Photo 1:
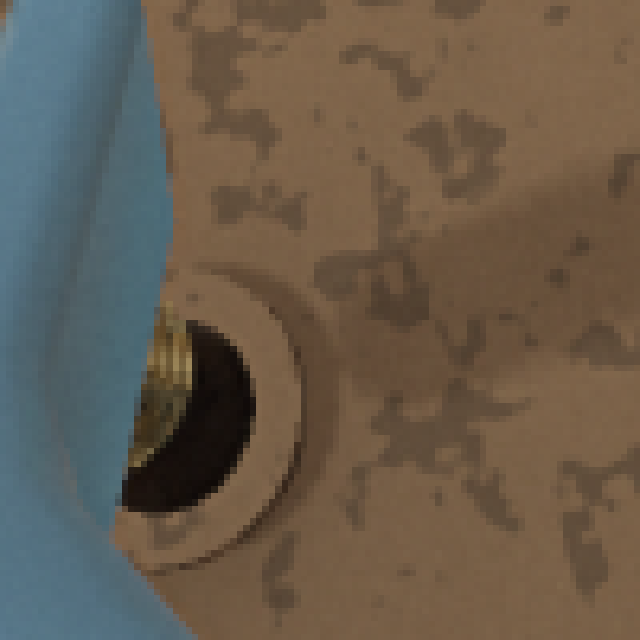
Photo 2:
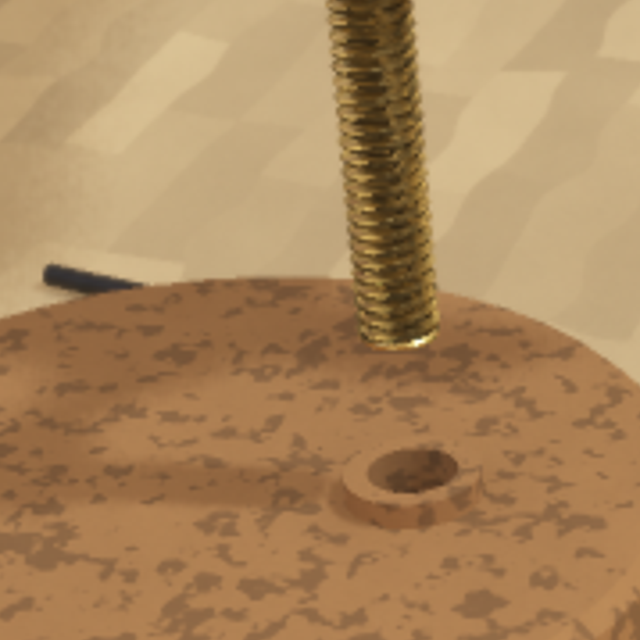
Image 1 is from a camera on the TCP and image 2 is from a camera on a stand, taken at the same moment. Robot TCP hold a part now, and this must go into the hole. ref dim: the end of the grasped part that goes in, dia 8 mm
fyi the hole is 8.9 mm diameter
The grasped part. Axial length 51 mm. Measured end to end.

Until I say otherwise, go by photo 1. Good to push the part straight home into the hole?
Yes. It's lined up and straight, so push it straight in.
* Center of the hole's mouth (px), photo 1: [166, 414]
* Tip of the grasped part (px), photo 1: [107, 379]
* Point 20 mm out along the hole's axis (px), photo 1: [80, 368]
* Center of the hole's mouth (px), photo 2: [412, 470]
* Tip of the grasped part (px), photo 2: [399, 333]
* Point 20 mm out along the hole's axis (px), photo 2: [396, 283]
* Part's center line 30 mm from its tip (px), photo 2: [372, 34]
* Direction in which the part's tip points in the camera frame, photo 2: [0.04, 0.89, 0.45]
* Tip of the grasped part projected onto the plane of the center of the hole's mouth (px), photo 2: [411, 470]
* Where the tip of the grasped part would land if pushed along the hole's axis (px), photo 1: [167, 412]
